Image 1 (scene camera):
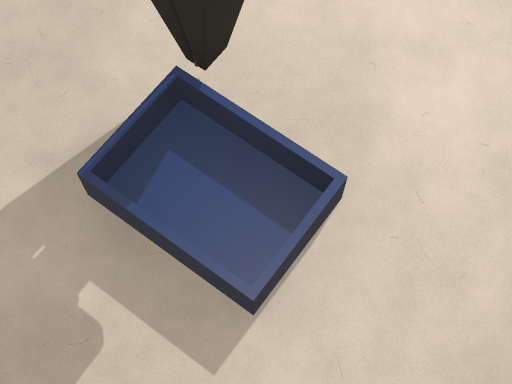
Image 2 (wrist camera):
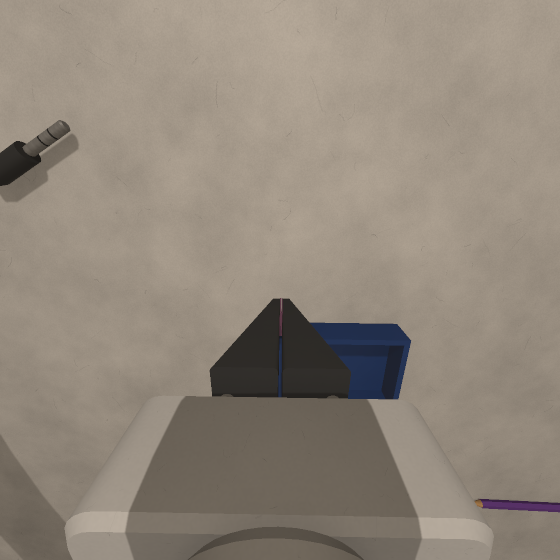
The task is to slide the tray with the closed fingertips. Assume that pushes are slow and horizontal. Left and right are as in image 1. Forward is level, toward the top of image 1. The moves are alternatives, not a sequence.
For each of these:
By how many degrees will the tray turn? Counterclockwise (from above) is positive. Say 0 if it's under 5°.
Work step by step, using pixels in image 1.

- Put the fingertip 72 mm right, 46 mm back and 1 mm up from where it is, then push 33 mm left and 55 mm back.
Center of mass: (213, 189)
Path: (368, 141) to (295, 261)
Looking along the push, its line passes 47 mm left of the center of mass.
Pushing on the left turns it clockwise.
Answer: -39

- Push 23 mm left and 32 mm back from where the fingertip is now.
Center of mass: (213, 189)
Path: (206, 54) to (152, 113)
Looking along the push, its line passes 43 mm right of the center of mass.
Pushing on the right turns it counterclockwise.
Answer: 24

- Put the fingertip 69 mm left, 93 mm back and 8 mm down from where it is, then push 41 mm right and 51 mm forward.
Center of mass: (213, 189)
Path: (39, 248) to (143, 141)
Looking along the push, its line passes 41 mm left of the center of mass.
Pushing on the left turns it clockwise.
Answer: -35

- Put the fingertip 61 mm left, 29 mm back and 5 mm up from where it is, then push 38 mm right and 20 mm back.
Center of mass: (213, 189)
Path: (67, 103) to (150, 143)
Looking along the push, its line passes 2 mm left of the center of mass.
That leaves almost no lever to turn it.
Answer: 0

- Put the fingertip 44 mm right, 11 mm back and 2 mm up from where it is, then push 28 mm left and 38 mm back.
Center of mass: (213, 189)
Path: (302, 72) to (239, 147)
Looking along the push, its line passes 1 mm right of the center of mass.
That leaves almost no lever to turn it.
Answer: 0

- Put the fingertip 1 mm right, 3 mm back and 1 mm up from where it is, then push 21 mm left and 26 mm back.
Center of mass: (213, 189)
Path: (207, 57) to (159, 105)
Looking along the push, its line passes 43 mm right of the center of mass.
Pushing on the right turns it counterclockwise.
Answer: 20

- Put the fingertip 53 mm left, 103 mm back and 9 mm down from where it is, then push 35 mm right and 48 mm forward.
Center of mass: (213, 189)
Path: (74, 272) to (165, 168)
Looking along the push, its line passes 25 mm left of the center of mass.
Pushing on the left turns it clockwise.
Answer: -29

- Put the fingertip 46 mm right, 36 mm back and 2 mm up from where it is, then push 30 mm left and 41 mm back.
Center of mass: (213, 189)
Path: (307, 119) to (237, 205)
Looking along the push, its line passes 15 mm left of the center of mass.
Pushing on the left turns it clockwise.
Answer: -23
